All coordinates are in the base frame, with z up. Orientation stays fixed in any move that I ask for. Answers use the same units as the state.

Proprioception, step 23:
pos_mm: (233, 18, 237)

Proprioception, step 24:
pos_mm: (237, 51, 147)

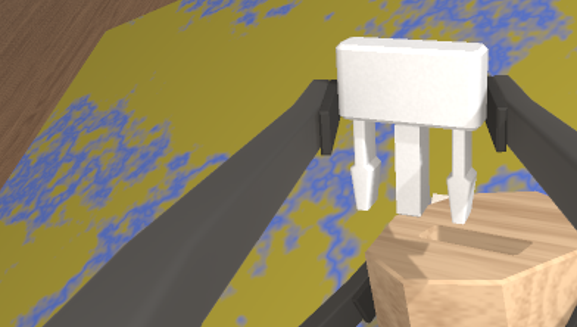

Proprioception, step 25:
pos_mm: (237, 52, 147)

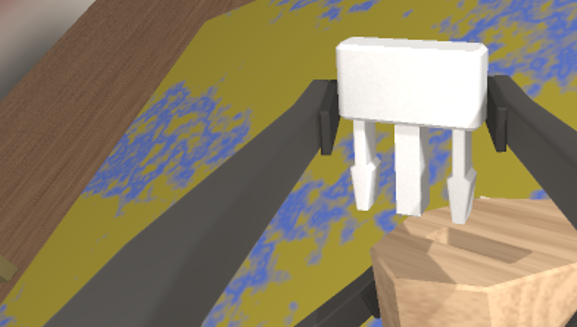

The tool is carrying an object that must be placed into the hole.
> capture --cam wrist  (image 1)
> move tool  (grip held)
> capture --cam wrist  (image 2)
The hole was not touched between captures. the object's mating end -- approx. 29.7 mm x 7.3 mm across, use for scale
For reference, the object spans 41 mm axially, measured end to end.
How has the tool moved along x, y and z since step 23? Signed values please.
(4, 34, -90)
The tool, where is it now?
(237, 52, 147)
